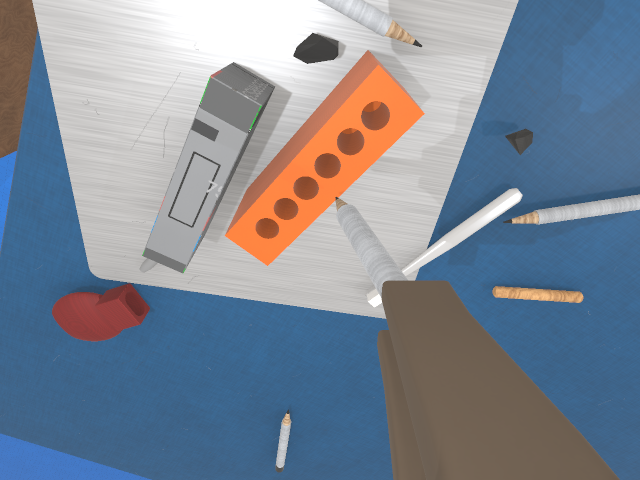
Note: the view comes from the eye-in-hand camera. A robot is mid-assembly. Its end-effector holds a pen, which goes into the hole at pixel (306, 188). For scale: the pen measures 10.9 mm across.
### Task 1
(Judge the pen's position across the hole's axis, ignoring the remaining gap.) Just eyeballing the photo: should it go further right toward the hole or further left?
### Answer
It should go further left.

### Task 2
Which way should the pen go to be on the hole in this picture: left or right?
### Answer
left

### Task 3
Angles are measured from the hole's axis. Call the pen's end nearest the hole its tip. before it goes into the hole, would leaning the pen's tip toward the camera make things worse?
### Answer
no

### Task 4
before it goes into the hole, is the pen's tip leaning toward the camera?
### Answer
no

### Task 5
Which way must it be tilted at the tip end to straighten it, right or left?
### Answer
right

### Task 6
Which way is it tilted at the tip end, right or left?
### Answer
left
